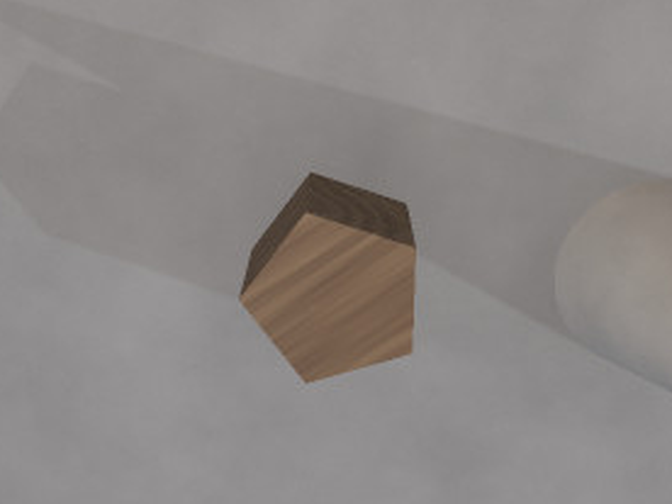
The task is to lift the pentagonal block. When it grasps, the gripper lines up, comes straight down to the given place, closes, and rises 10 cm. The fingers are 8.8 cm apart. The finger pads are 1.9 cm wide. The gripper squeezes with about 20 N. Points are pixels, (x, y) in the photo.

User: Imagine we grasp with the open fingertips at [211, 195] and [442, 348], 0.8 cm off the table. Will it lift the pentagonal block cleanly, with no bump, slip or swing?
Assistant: Yes
